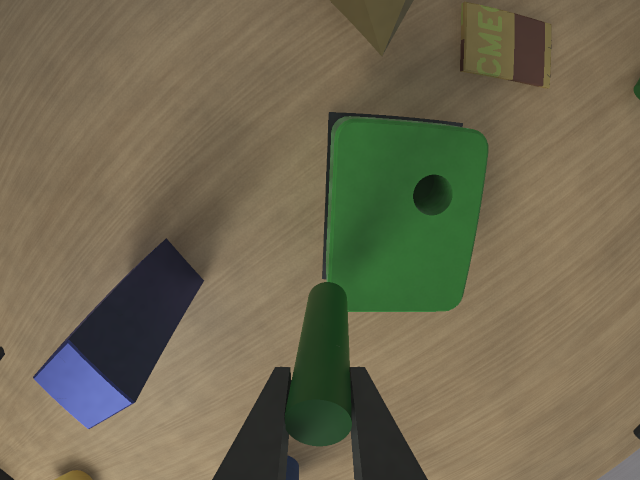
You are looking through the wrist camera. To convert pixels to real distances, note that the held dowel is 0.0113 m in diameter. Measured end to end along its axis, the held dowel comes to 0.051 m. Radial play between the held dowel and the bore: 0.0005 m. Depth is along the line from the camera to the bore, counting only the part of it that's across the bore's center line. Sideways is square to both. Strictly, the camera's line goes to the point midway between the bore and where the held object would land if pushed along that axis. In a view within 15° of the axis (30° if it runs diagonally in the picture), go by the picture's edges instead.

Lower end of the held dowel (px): (327, 300)
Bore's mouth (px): (433, 195)
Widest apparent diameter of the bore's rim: 42 px
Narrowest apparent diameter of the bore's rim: 38 px
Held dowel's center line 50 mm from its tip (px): (317, 422)
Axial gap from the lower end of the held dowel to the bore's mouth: 8.6 mm
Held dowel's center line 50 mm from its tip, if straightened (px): (333, 441)
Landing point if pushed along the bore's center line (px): (326, 285)
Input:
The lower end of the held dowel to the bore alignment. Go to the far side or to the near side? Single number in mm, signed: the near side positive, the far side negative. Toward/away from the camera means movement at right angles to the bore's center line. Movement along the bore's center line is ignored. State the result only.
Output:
13.4
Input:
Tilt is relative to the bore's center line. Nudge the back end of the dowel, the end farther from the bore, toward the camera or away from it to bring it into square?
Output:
Away from it
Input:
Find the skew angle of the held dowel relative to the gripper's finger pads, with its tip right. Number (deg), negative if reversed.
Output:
3
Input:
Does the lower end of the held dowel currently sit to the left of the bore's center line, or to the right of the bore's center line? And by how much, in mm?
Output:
Left, 40.3 mm
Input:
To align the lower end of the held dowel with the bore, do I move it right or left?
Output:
Right
